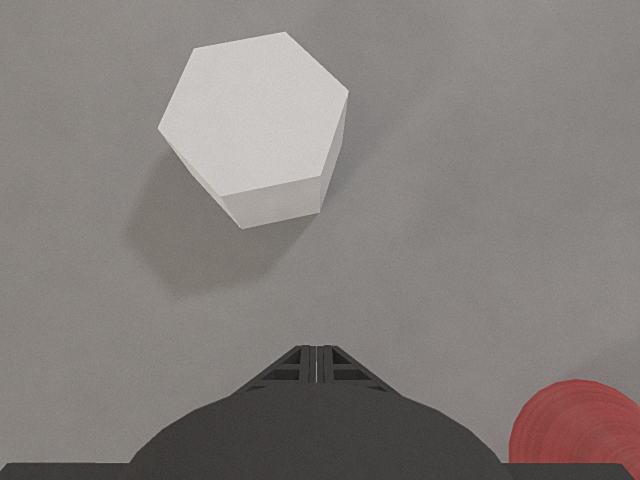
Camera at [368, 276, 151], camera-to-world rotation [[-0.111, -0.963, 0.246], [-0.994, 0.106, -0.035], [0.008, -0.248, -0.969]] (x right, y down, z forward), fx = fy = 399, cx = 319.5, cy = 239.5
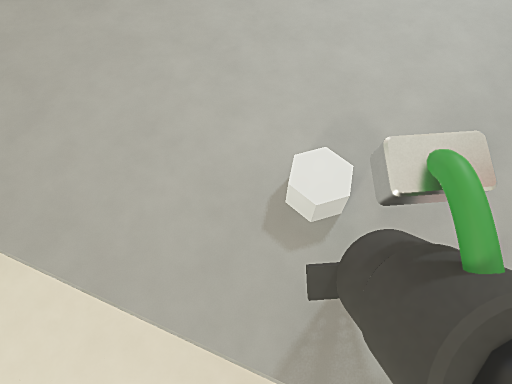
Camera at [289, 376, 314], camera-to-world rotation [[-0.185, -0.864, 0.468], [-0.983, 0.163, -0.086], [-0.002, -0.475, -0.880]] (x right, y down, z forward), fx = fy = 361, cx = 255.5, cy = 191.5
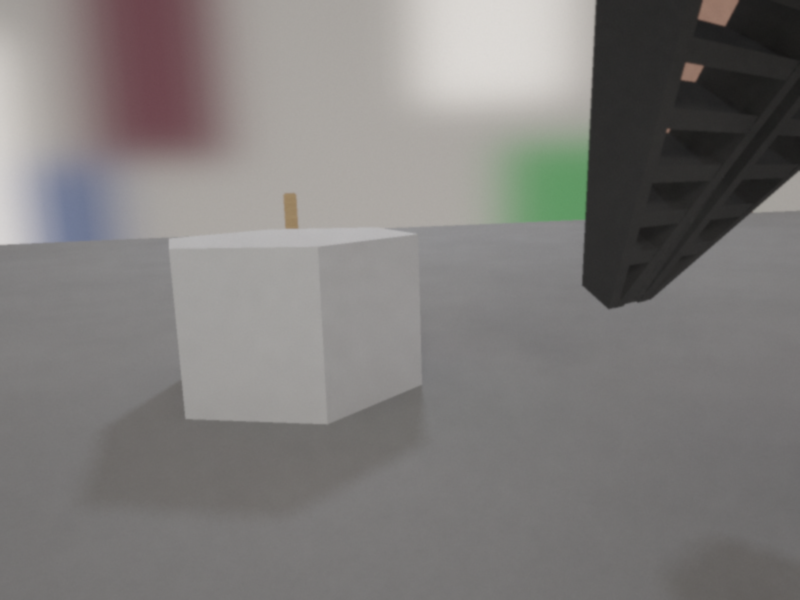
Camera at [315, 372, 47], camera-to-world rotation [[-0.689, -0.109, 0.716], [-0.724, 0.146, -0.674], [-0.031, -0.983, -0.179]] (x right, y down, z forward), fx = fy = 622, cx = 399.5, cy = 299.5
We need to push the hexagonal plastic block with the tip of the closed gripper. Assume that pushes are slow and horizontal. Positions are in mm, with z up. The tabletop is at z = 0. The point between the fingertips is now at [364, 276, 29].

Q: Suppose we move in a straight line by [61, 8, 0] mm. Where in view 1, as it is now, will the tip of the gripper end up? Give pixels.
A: [273, 165]

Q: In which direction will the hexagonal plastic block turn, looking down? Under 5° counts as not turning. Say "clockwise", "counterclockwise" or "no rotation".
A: no rotation

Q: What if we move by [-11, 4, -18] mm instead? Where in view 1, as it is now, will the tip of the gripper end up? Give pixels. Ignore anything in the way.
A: [306, 387]
